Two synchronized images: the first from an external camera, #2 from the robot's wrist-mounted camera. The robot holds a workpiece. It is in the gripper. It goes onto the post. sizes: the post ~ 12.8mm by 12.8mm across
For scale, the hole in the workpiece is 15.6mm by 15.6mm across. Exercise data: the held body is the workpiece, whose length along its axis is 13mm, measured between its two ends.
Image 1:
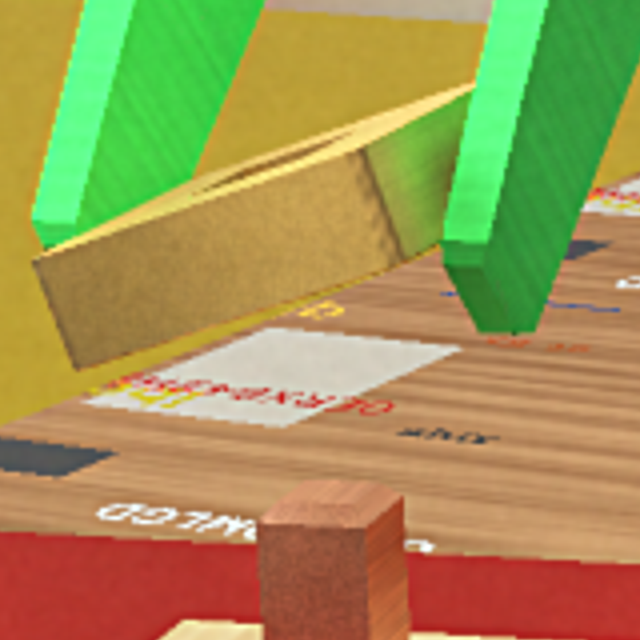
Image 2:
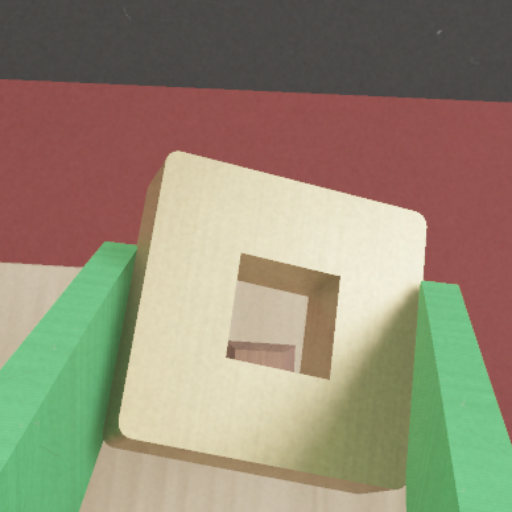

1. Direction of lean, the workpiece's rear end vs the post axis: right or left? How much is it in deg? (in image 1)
left, 18 deg
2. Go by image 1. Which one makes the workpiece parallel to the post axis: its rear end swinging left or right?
right
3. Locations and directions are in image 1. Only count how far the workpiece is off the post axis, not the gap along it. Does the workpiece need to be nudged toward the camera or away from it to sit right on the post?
Away from it
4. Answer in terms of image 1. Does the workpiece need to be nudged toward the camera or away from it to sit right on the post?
Away from it
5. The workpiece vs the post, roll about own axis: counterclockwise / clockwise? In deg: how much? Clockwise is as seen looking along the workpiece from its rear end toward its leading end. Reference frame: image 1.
clockwise, 4 deg
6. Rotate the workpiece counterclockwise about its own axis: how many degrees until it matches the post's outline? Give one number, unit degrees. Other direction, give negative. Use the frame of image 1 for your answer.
4
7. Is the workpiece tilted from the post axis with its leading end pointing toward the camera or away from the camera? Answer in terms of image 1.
toward
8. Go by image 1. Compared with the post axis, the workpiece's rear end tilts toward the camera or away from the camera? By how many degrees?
away, 8 deg
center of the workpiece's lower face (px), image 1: (313, 274)
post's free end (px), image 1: (329, 491)
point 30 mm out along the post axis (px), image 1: (315, 229)
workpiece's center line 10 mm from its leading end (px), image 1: (281, 190)
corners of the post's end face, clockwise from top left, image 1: (278, 501), (306, 479), (379, 482), (353, 504)
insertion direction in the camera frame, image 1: [0.03, 0.98, 0.22]
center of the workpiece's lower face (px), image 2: (256, 333)
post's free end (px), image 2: (257, 375)
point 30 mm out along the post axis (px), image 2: (254, 333)
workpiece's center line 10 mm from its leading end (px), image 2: (277, 320)
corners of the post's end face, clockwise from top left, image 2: (235, 349), (283, 352), (281, 401), (231, 397)
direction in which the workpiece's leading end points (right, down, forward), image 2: [-0.27, 0.32, 0.91]
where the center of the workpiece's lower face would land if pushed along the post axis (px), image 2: (258, 368)
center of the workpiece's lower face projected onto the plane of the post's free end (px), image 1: (325, 494)
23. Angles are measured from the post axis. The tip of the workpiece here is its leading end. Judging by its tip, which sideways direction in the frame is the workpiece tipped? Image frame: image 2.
Left
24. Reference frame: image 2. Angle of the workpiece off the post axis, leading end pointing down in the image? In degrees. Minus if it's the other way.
-2
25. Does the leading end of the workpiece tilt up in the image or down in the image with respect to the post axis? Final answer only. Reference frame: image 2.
up
